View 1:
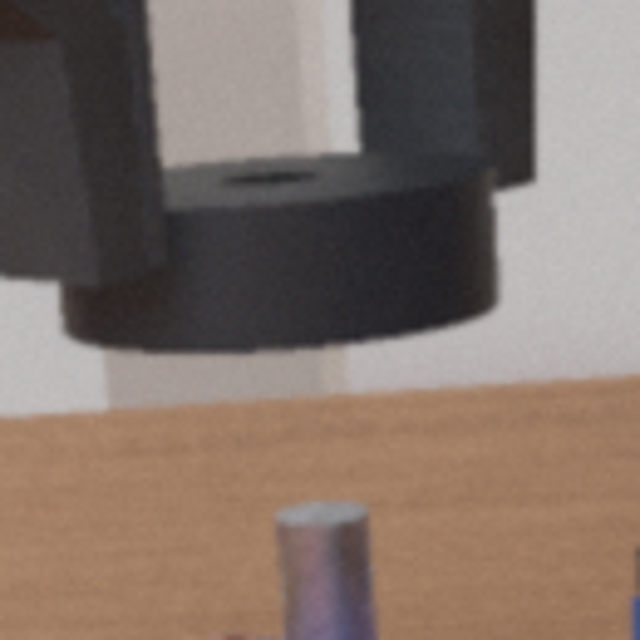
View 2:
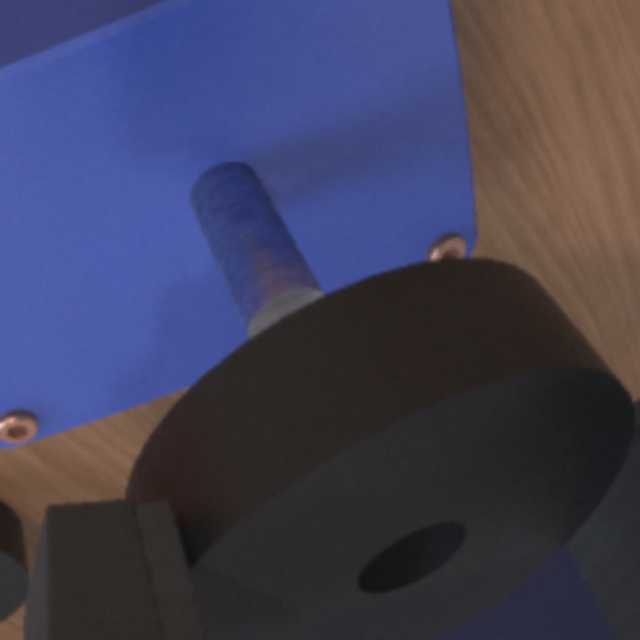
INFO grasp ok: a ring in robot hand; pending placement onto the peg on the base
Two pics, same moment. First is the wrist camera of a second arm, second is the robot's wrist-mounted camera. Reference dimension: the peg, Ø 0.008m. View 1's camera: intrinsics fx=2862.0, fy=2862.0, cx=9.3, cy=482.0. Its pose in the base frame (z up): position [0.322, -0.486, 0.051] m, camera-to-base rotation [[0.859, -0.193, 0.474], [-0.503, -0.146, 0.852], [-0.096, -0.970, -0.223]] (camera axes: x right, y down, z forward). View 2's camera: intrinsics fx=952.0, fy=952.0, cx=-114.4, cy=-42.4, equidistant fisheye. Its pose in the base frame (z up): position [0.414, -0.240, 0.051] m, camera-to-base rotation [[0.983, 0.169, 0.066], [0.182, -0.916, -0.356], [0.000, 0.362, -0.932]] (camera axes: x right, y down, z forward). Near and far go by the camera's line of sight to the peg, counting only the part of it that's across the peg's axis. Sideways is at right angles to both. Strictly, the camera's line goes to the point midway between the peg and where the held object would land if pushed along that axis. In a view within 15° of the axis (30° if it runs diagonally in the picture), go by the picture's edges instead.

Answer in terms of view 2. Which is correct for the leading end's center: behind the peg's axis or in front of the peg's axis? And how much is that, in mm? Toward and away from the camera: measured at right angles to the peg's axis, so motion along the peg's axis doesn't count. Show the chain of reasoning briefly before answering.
View 2: leading end at (354, 442), peg at (289, 321)
View 1: leading end at (279, 316), peg at (321, 513)
Let g be the gap along the axis, d the offset away from view 2's camera, and s the offset to the right in view 2
s ≈ 0.5 mm
In view 2 it looks 11.4 mm out along the axis: 0.76 g + 0.65 d = 11.4
In view 1 it looks -2.4 mm across the axis (right is positive): 0.98 d + 0.21 s = -2.4
Solving: g = 17.2 mm, d = -2.6 mm
Answer: 2.6 mm in front
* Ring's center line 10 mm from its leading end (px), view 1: (271, 198)
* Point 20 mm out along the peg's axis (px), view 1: (304, 283)
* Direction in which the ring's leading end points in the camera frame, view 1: [0.08, 0.98, 0.20]
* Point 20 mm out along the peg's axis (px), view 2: (367, 486)
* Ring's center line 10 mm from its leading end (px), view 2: (403, 541)
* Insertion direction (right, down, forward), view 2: [0.00, -0.36, 0.93]
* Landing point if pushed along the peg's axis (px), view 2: (286, 302)
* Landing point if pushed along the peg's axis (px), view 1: (294, 512)

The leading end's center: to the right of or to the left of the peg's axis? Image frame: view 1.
Left

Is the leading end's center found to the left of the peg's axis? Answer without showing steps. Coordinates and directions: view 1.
Yes
